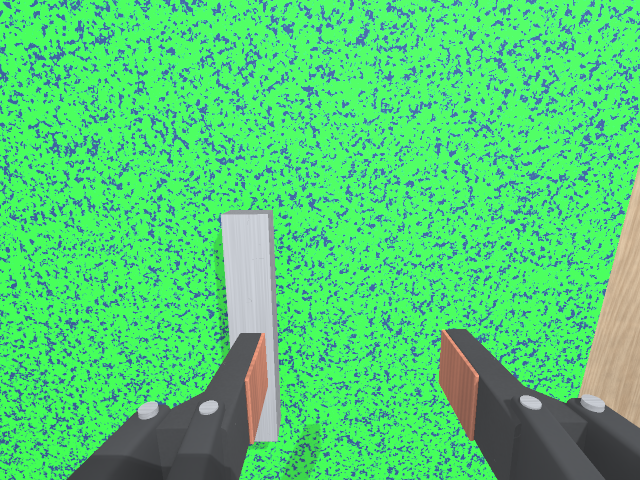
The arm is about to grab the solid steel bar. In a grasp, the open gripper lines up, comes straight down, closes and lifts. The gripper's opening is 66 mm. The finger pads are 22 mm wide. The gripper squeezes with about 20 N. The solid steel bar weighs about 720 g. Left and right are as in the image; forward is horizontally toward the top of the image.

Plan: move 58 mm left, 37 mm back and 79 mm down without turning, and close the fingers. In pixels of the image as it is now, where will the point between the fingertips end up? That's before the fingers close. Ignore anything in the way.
(249, 342)

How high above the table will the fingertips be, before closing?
24 mm

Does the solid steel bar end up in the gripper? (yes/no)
no

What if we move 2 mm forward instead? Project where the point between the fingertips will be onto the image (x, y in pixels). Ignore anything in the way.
(353, 353)
